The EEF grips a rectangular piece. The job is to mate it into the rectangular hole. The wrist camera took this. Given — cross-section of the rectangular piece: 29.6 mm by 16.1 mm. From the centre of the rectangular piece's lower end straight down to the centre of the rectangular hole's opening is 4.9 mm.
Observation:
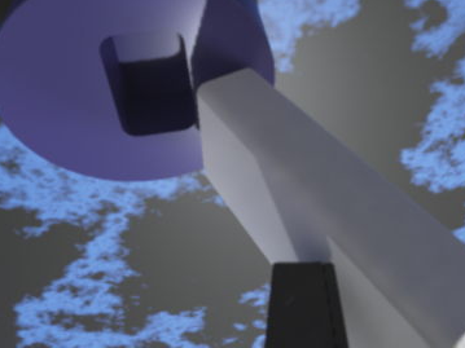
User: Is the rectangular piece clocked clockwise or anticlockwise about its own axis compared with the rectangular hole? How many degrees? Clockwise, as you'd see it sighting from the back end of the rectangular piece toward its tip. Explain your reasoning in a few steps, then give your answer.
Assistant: Across its tip, its midline runs from [200, 135] to [255, 113]
Matched to the rectangular hole, that would run from [201, 137] to [255, 112]
So it's rolled about 4° clockwise
So: clockwise, 4 degrees
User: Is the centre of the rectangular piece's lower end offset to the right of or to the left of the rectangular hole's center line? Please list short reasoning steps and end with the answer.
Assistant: Tip at [229, 124], rectangular hole at [151, 87]
Gap along the axis ≈ 4.9 mm
Pushed straight in, it lands at [226, 110]
Its miss has a component of 73.7 px to the right
Scale that way ≈ 3.95 px/mm
Offset = 73.7 / 3.95 = 18.7 mm
So: right
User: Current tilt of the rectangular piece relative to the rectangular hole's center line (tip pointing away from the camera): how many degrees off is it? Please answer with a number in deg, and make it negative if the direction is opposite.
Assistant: 8
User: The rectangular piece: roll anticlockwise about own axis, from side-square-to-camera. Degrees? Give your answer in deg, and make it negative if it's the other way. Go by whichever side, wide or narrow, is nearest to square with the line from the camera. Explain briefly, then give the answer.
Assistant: Across its tip, its midline runs from [200, 135] to [255, 113]
Square to the camera, that would run from [205, 146] to [251, 102]
So it's rolled about 30° clockwise
So: -30
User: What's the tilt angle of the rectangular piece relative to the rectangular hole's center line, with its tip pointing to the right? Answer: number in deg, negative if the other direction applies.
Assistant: -23
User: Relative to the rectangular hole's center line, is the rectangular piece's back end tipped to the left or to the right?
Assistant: right
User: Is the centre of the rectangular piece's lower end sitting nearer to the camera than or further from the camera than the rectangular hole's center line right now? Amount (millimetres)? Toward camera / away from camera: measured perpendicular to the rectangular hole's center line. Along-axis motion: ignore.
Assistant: further, 10.3 mm
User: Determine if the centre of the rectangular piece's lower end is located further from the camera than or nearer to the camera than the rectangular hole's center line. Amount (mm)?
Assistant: further, 10.3 mm
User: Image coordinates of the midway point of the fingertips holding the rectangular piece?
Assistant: [396, 284]
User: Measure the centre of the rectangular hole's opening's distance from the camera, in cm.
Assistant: 11.6 cm
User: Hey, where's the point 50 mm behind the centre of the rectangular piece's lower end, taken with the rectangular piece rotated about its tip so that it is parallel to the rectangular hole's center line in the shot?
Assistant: [263, 339]
